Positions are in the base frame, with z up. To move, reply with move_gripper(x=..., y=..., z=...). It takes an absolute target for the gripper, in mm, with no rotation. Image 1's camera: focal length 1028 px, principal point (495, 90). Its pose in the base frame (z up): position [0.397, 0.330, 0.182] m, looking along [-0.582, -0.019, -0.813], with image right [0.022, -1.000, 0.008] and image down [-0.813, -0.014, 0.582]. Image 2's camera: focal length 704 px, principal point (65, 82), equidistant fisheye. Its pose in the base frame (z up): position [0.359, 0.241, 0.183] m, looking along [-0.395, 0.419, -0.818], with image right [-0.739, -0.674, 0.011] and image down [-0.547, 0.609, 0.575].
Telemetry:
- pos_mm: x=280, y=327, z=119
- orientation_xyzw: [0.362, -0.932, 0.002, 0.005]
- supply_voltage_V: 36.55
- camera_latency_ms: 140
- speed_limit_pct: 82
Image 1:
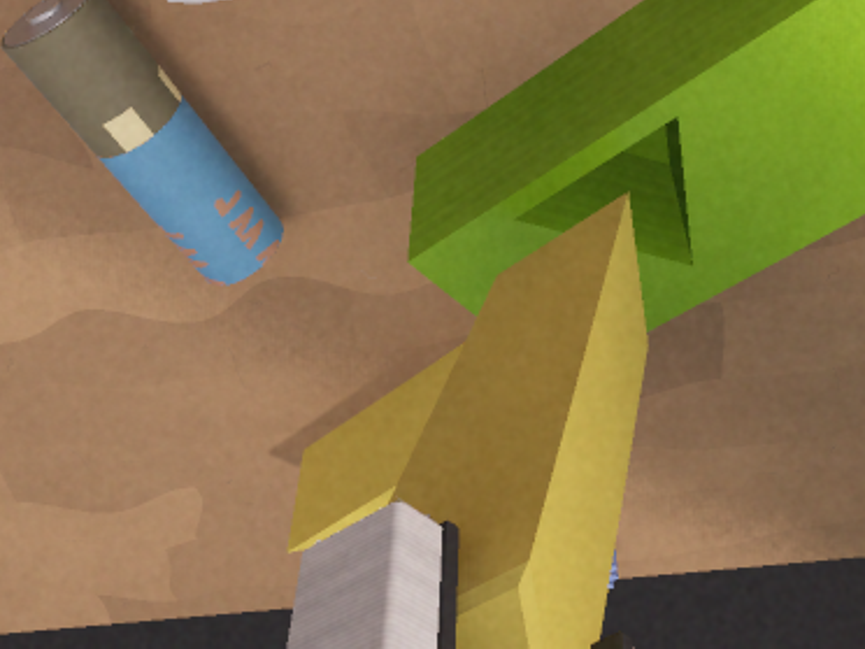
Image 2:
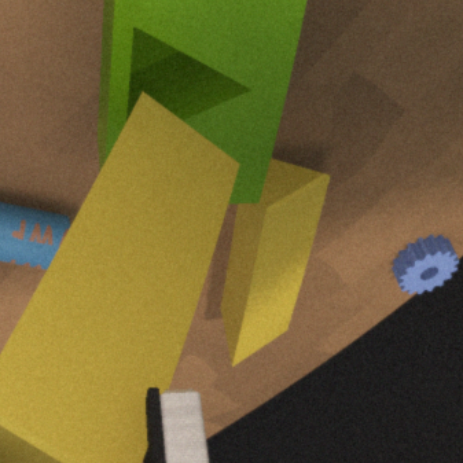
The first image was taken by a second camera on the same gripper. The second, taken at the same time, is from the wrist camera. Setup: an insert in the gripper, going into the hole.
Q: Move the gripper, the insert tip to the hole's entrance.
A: move_gripper(x=287, y=320, z=108)
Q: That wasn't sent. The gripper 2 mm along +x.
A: move_gripper(x=282, y=327, z=119)
